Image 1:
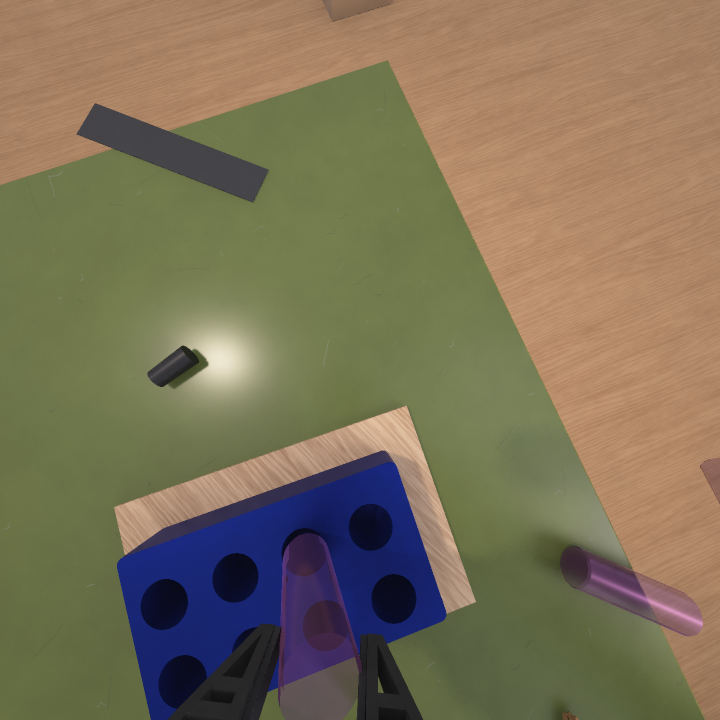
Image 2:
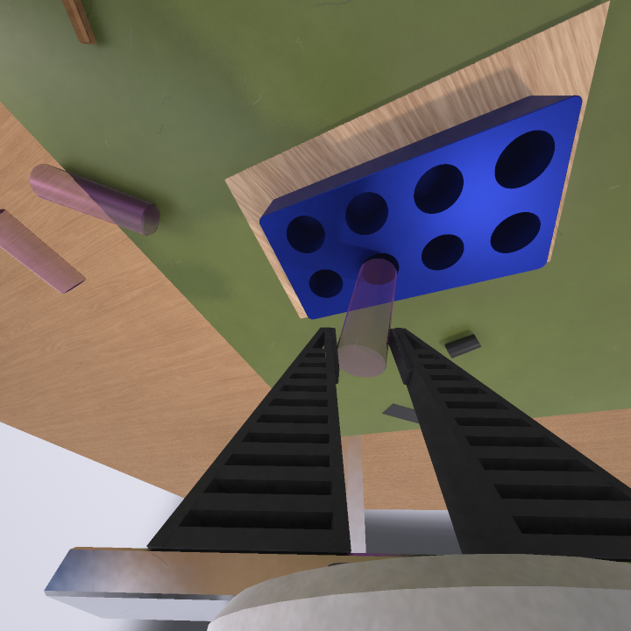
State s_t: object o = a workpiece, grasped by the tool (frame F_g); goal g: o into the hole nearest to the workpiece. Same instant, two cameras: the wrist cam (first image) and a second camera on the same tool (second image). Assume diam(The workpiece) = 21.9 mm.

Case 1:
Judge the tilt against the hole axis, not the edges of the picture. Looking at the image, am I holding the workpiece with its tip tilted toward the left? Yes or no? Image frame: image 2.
No
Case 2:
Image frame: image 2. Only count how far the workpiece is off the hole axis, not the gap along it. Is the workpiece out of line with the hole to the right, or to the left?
left
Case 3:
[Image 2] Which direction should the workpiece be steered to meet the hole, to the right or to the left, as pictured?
It should be steered to the right.
